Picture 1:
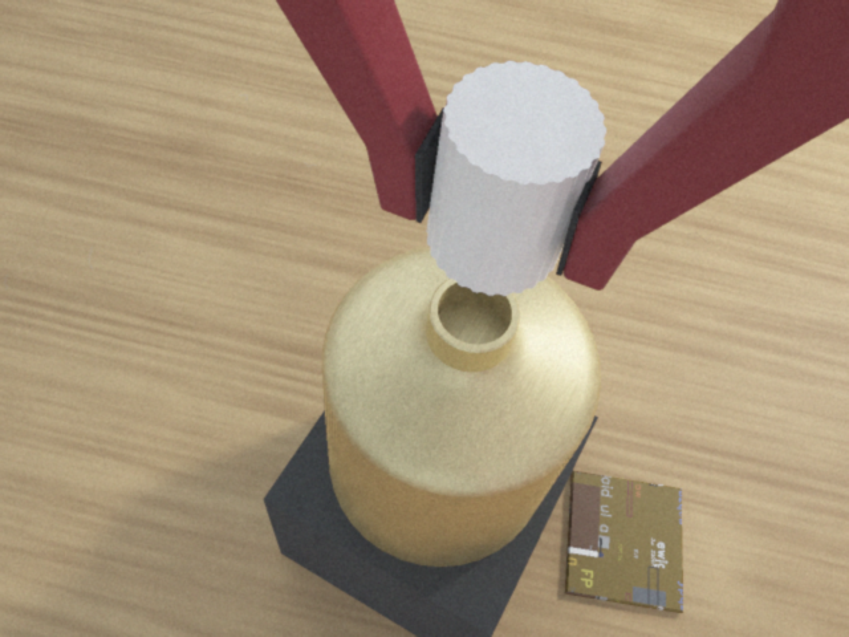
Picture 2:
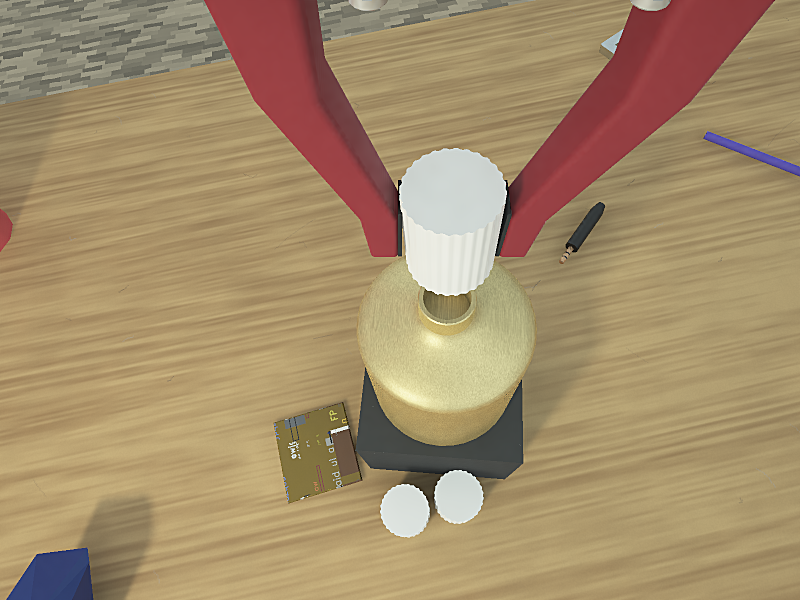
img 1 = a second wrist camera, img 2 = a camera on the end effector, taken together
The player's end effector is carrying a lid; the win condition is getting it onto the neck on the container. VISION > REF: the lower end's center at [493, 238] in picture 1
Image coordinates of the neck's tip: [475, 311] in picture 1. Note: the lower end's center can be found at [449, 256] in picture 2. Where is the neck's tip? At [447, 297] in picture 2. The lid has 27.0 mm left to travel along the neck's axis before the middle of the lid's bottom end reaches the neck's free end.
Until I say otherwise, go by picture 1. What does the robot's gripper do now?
It's lined up and straight, so slide it straight on.
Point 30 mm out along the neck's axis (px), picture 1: [496, 228]
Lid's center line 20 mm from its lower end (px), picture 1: [512, 167]
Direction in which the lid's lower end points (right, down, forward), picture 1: [-0.08, 0.49, 0.87]
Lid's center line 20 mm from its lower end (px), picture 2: [451, 216]
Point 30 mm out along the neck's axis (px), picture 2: [450, 251]
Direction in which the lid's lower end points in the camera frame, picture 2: [0.07, 0.42, 0.90]
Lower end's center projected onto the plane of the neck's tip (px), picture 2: [447, 297]
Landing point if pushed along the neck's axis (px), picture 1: [474, 311]
